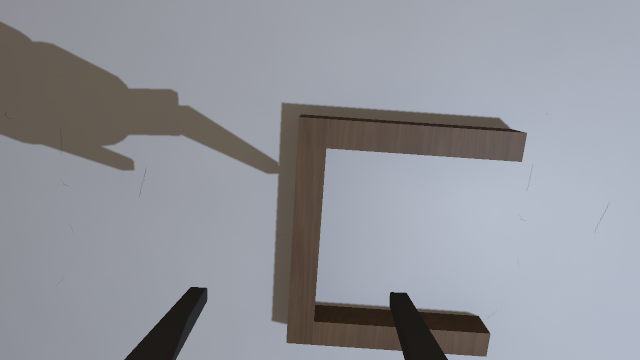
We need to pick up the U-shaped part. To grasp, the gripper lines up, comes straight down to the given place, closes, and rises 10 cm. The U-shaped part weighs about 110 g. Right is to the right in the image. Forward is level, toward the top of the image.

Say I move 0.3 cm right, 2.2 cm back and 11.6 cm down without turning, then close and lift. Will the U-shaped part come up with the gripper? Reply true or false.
true
